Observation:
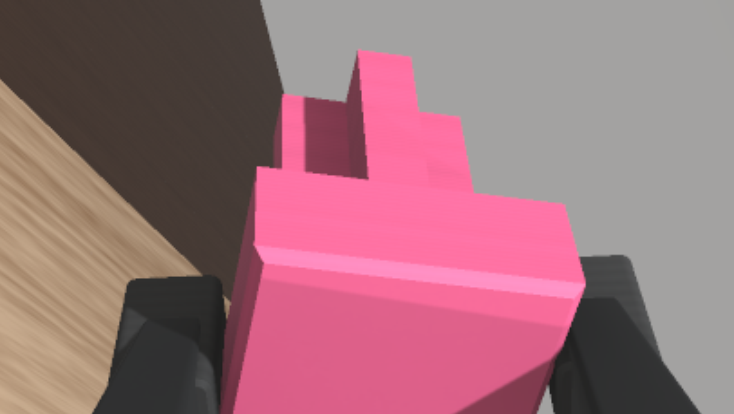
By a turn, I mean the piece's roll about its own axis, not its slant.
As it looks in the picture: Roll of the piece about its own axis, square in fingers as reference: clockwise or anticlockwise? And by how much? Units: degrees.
14° clockwise
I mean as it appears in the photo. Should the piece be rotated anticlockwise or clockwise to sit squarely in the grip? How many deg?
14° anticlockwise
